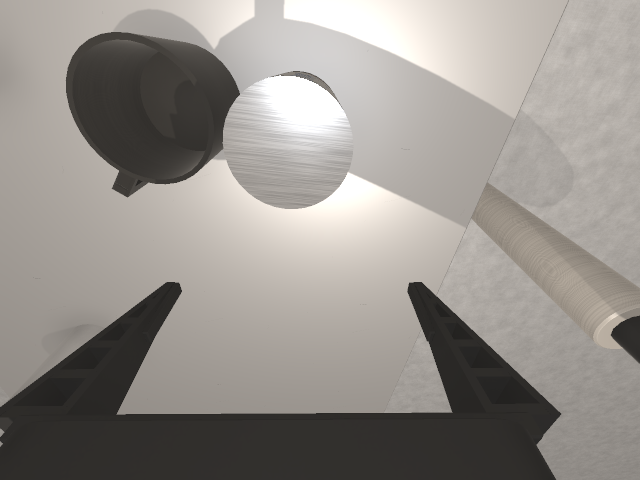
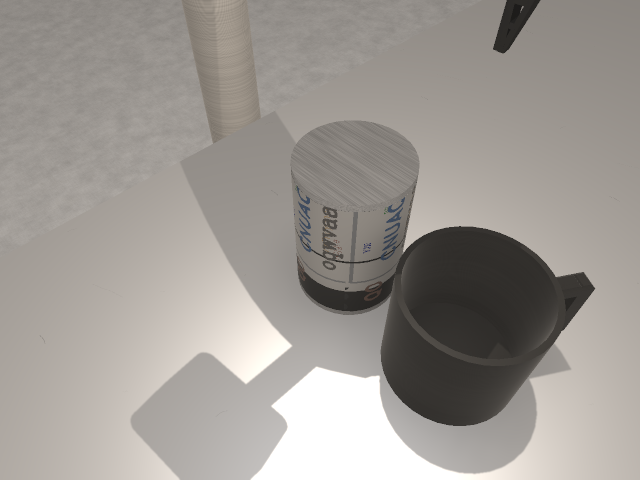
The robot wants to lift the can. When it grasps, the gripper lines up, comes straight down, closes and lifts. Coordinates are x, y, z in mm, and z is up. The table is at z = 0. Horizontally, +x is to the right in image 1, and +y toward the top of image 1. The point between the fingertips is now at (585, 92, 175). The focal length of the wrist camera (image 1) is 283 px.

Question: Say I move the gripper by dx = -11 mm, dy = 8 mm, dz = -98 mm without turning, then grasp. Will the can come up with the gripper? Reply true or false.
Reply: false

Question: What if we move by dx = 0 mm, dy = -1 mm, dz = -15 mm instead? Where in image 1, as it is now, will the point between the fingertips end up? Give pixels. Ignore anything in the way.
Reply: (297, 269)

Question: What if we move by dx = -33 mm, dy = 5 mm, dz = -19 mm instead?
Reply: (232, 254)
